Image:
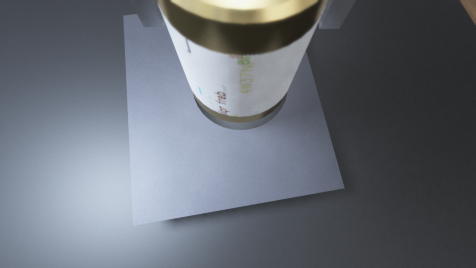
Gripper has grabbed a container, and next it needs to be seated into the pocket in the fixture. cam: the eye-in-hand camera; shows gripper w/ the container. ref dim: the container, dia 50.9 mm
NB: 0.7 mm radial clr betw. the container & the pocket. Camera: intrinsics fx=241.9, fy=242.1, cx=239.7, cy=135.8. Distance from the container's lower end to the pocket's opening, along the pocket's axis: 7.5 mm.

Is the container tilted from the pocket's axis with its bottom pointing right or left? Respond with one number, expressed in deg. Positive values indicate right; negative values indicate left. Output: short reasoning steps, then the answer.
Bottom at [239, 77]
30 mm back along its center line: [240, 40]
If it were straight, that would be at [240, 40]
The difference has a component of 0.0 px left
At about 2.49 px/mm, that's 0.0 / 2.49 = 0.0 mm
Its back end leans asin(0.0 / 30) = 0° that way
=> 0
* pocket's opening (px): [240, 84]
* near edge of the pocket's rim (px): [238, 129]
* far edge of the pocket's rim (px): [241, 44]
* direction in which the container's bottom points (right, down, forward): [-0.02, 0.27, 0.96]
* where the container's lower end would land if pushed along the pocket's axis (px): [239, 84]
